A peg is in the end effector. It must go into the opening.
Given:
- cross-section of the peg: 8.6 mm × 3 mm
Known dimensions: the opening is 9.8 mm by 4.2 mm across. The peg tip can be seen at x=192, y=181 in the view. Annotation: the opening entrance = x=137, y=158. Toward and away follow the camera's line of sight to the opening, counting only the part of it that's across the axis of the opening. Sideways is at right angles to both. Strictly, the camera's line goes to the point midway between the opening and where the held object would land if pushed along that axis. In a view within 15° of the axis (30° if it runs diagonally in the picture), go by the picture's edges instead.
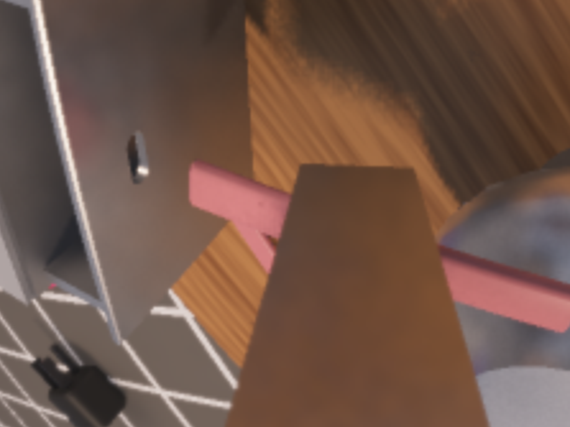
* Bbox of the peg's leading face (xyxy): [189, 161, 196, 199]
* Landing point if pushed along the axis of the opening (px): x=135, y=158
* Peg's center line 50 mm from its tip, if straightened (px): x=518, y=290
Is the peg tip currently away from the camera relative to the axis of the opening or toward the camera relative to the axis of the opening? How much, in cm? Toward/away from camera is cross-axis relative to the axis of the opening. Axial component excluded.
Toward, 0.05 cm
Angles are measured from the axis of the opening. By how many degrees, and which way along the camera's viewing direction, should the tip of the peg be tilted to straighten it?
7° away from the camera
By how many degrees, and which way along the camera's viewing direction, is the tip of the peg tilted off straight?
7° toward the camera
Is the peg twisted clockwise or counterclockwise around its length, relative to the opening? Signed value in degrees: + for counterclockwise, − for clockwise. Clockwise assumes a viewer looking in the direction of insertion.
-2
